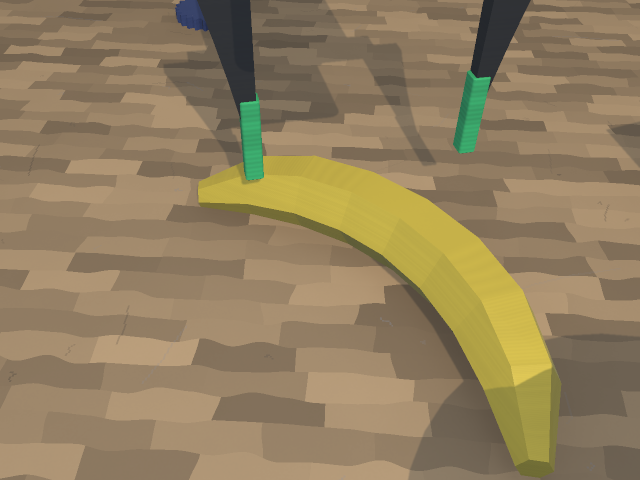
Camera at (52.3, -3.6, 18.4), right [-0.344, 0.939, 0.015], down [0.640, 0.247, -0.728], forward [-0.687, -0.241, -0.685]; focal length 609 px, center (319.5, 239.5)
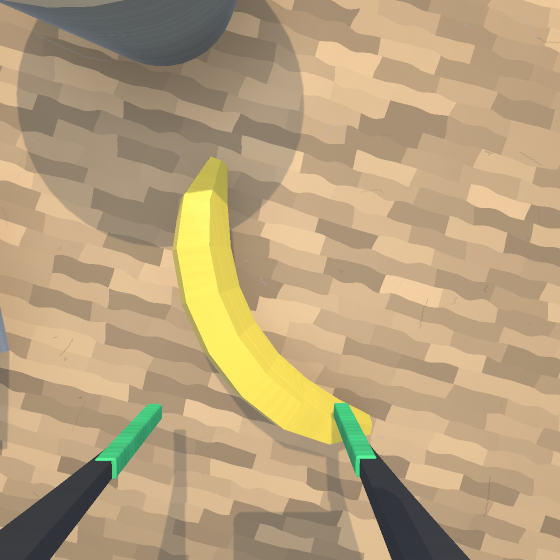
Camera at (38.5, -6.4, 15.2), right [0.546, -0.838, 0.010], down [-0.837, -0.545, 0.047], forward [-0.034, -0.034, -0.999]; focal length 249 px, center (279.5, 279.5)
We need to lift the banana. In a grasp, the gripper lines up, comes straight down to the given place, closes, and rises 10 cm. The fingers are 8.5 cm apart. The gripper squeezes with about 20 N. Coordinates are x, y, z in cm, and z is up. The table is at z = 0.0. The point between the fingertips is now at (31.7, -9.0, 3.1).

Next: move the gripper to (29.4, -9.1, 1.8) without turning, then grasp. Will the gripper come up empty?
Yes.

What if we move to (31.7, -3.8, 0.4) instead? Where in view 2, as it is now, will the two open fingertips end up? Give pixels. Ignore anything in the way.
(108, 339) and (251, 339)

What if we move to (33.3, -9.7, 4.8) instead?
(176, 414) and (376, 413)
